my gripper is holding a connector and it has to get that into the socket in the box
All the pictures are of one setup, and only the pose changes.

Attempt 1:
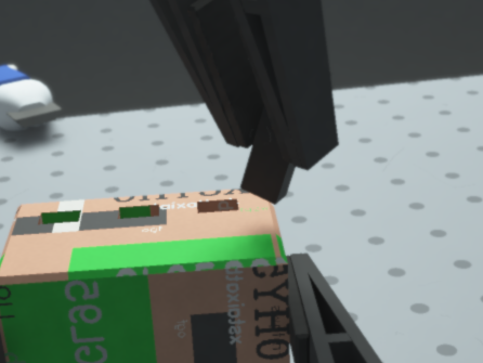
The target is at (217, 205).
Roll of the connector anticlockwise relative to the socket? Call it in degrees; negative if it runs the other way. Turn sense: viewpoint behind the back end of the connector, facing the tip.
-30
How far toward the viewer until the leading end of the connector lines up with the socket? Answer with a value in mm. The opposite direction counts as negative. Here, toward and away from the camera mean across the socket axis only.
-6.7
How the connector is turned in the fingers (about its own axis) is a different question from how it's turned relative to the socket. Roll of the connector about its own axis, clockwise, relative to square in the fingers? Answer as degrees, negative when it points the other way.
-25
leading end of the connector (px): (262, 193)
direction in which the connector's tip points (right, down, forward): [-0.24, 0.83, 0.51]
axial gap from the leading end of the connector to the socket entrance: 5.2 mm

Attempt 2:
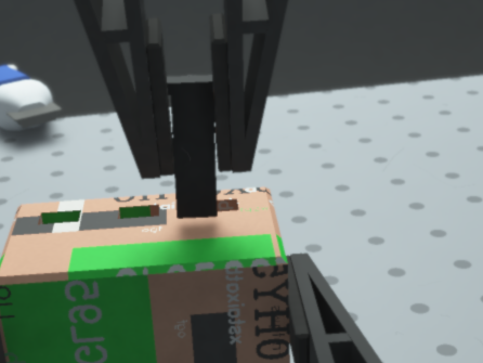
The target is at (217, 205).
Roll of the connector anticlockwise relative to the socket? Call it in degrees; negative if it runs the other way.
0
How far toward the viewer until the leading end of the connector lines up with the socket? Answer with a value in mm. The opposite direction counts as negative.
-6.7
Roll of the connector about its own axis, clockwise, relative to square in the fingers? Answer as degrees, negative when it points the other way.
0
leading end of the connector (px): (196, 214)
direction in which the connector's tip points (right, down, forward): [0.03, 0.93, 0.38]
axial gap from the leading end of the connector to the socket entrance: 1.9 mm

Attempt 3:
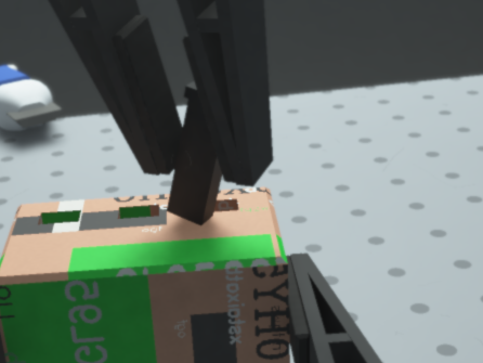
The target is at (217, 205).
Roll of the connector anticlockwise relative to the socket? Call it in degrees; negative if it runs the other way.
-29
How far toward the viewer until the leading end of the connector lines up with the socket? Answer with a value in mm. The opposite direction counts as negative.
-5.1
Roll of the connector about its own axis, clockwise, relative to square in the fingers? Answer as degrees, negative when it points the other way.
-7
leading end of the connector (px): (189, 214)
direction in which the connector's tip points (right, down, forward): [-0.19, 0.84, 0.50]
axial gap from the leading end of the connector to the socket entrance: 1.1 mm
